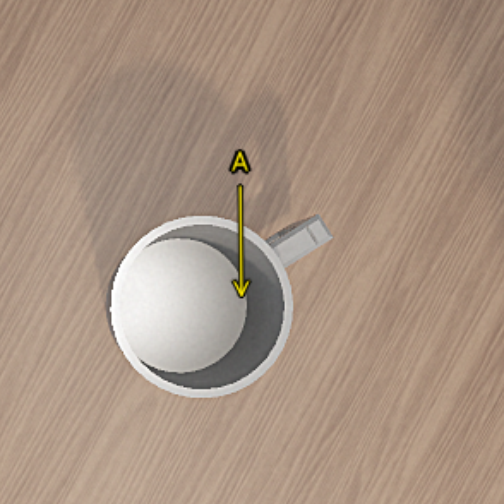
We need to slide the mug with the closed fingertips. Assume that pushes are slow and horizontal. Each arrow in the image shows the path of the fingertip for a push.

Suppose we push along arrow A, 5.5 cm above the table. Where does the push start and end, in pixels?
From [240, 186] to [241, 295]

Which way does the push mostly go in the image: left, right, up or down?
down

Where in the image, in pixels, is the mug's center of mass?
[198, 298]

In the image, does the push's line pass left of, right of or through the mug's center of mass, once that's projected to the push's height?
Right of it

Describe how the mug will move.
It slides, and turns clockwise by about 20° (seen from above).
